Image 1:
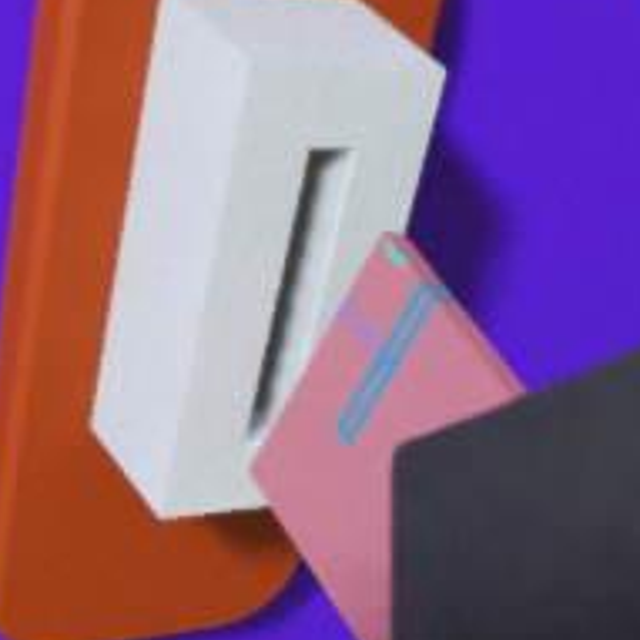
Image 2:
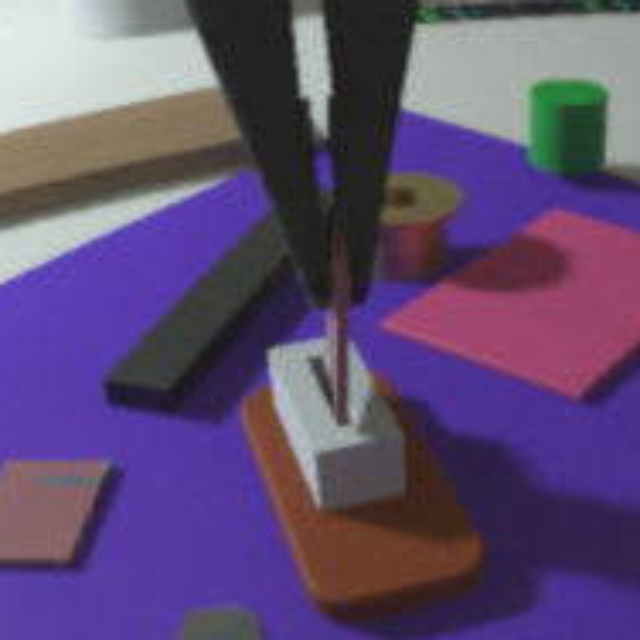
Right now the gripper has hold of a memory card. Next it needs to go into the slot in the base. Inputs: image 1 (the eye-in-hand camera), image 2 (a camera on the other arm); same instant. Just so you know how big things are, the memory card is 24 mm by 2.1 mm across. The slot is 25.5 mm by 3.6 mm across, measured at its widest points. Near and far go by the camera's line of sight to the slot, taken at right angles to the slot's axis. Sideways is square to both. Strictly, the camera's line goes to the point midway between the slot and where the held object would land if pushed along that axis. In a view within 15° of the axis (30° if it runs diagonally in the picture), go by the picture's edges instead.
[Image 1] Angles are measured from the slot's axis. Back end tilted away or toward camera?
away
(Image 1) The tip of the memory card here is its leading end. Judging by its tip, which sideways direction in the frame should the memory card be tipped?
Left
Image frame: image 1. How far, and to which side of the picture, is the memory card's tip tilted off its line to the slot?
6.3° to the right
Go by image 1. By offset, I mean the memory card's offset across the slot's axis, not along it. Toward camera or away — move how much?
2.1 mm toward the camera.
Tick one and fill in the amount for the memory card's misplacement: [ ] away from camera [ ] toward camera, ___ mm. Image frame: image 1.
Away from camera, 2.1 mm
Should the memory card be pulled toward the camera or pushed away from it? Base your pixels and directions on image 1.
pulled
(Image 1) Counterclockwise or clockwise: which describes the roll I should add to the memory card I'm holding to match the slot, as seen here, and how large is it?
Counterclockwise, 10.2°.
